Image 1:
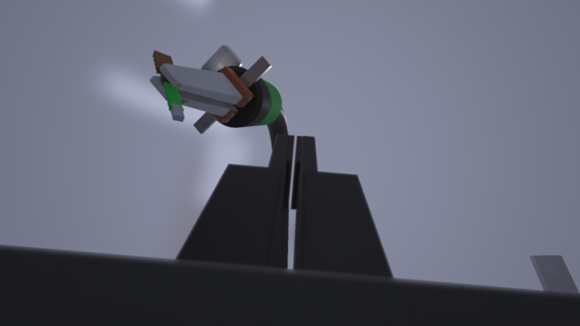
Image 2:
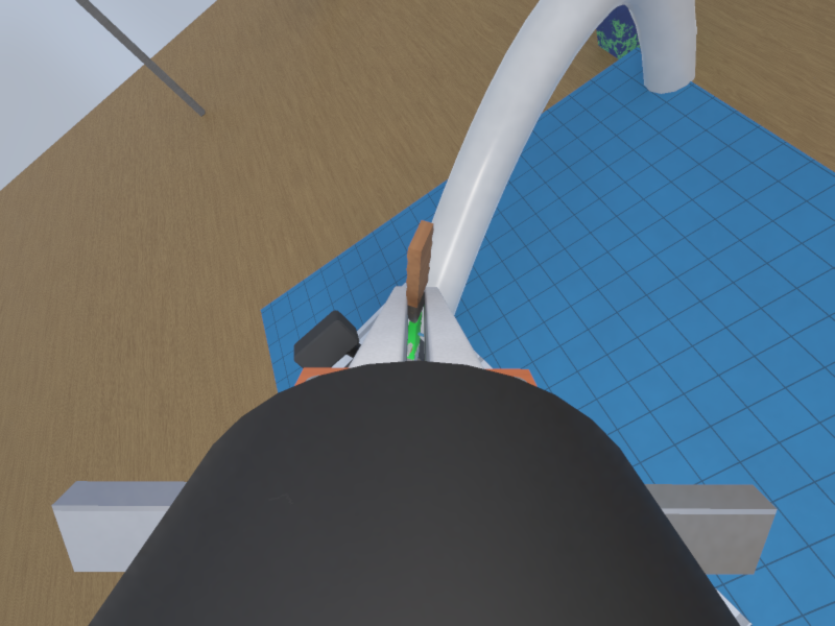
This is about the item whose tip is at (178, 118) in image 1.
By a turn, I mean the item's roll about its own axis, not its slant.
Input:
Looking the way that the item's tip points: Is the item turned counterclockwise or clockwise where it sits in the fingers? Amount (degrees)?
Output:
clockwise, 19 degrees

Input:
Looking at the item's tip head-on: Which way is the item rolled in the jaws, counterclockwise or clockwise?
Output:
counterclockwise

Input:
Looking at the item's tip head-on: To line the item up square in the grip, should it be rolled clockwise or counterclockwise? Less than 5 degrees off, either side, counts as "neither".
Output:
clockwise

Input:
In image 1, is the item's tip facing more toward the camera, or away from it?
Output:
toward

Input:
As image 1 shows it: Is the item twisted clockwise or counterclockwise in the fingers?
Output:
counterclockwise
